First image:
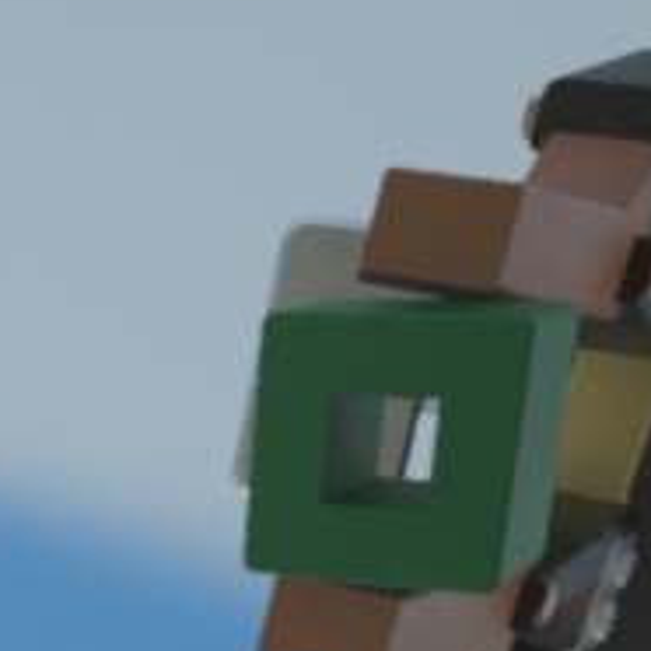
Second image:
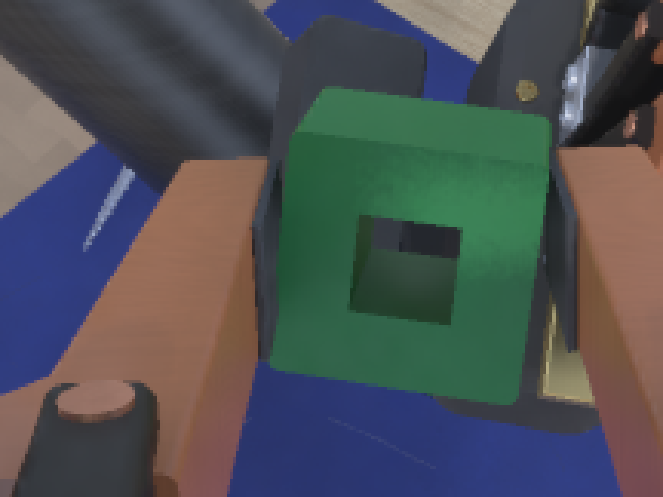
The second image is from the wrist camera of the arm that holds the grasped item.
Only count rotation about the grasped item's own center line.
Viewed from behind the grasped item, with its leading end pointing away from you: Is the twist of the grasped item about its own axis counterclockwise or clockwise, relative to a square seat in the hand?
clockwise
